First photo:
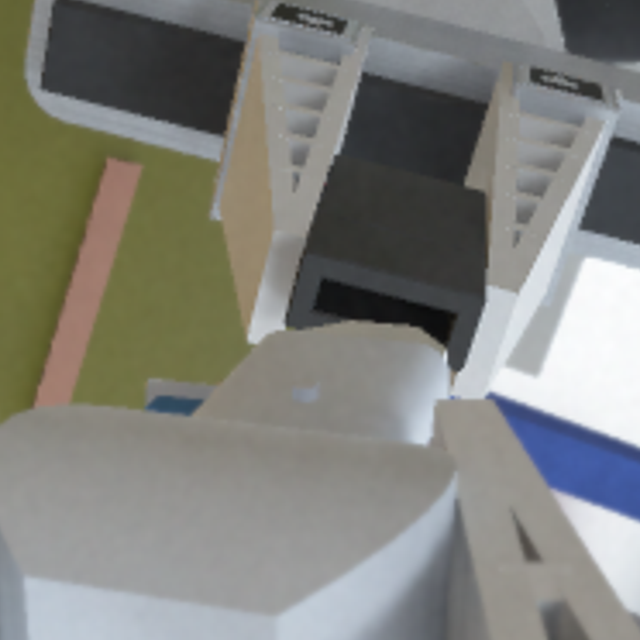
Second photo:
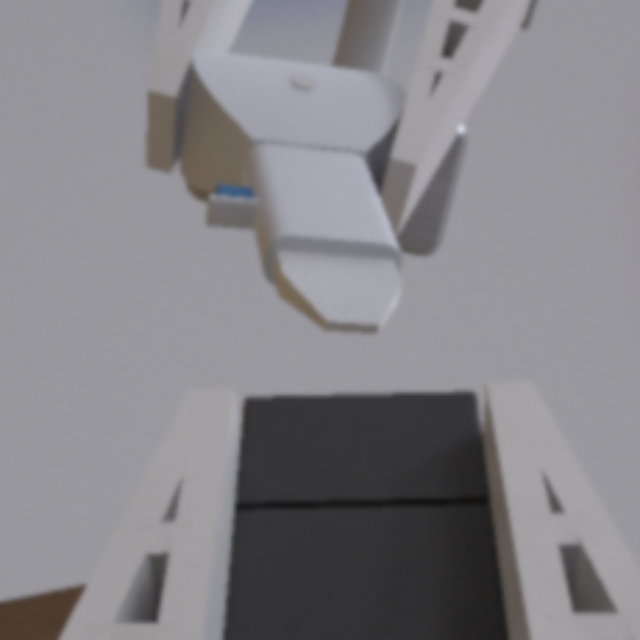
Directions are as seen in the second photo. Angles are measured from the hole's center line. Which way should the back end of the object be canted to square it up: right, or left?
It should be canted right.
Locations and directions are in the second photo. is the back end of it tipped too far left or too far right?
left
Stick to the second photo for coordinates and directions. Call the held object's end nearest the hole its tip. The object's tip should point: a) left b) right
a
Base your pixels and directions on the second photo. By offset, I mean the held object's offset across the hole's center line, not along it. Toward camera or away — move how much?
9 mm toward the camera.
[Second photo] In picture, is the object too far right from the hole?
No
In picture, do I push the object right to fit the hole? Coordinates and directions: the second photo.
Yes
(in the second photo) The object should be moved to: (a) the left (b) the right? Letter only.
b
